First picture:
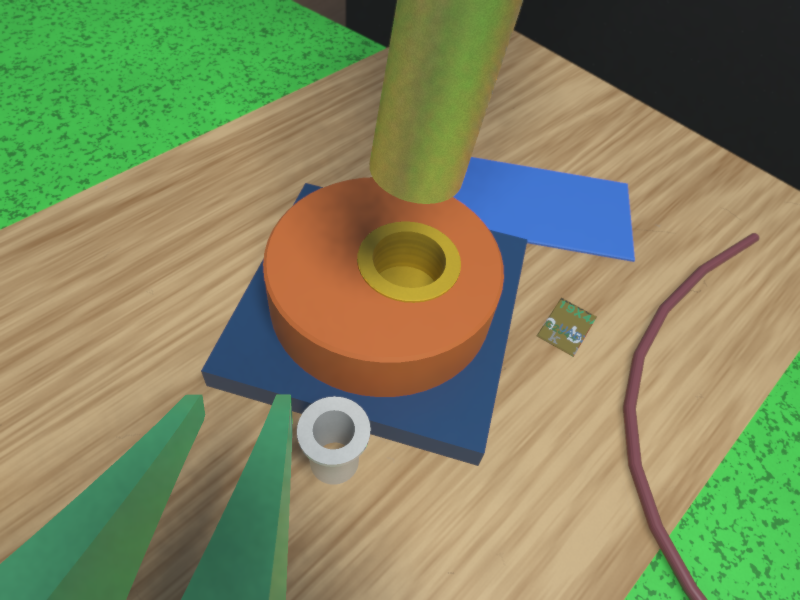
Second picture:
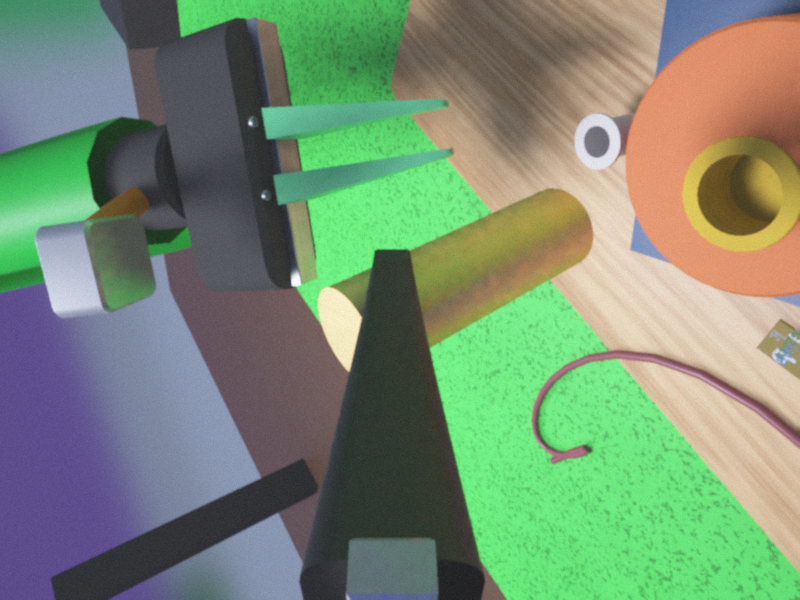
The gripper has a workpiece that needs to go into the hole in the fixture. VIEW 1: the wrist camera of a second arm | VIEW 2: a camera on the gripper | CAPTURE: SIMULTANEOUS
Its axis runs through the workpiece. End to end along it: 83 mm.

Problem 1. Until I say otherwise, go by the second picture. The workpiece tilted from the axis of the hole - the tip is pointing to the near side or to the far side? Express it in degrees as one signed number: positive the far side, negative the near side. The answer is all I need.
+1
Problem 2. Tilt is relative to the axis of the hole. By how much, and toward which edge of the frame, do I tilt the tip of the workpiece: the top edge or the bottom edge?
6° toward the bottom edge
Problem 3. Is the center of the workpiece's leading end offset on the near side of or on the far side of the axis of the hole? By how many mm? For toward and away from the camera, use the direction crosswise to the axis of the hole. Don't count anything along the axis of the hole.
20 mm to the far side
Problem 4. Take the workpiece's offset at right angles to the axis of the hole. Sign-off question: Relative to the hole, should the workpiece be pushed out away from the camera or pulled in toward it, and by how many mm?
In toward the camera, 20 mm
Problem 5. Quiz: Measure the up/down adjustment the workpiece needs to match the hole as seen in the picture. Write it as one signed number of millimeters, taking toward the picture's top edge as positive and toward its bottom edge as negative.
-10 mm
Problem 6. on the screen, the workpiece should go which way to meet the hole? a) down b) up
a
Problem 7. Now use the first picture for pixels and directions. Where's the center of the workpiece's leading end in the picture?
(416, 171)
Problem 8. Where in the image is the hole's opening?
(409, 258)
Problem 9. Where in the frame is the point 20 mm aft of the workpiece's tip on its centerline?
(432, 108)
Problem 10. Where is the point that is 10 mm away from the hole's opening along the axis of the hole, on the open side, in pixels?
(412, 241)
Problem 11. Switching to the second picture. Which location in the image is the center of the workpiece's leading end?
(558, 227)
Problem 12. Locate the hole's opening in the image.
(737, 196)
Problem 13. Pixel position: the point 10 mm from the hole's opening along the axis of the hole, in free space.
(721, 202)
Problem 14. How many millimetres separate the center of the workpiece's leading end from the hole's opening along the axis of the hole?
63 mm
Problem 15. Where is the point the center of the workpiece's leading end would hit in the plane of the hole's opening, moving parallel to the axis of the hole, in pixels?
(675, 188)
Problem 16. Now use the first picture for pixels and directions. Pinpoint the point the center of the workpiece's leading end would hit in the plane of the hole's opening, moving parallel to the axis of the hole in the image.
(398, 305)
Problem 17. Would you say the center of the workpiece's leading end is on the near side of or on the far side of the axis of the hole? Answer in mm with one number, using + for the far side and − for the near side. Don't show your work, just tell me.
-23
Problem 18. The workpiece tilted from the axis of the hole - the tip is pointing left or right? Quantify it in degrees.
5 degrees left
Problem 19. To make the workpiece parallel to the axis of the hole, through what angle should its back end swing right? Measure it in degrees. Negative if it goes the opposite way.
-5
